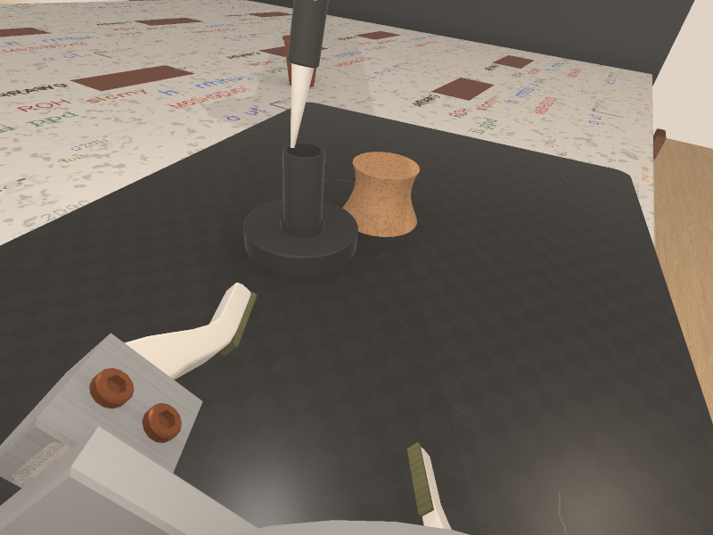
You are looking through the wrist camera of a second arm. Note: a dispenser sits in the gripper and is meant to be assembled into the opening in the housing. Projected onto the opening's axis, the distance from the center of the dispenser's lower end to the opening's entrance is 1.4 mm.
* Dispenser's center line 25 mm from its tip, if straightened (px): (292, 97)

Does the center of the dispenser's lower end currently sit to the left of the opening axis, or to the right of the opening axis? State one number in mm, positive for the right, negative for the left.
-6.0

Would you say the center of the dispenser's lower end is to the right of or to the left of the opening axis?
Left
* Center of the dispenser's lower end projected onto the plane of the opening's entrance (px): (292, 150)
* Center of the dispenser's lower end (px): (292, 147)
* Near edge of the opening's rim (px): (304, 157)
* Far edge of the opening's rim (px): (303, 143)
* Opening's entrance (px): (304, 150)
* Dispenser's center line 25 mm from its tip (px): (298, 96)
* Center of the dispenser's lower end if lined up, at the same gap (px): (304, 147)

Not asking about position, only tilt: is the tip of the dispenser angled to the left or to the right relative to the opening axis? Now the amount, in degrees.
7° left

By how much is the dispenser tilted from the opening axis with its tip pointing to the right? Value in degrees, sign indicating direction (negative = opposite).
-7

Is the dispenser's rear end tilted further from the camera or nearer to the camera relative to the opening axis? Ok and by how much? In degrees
8° further
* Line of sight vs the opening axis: 68°
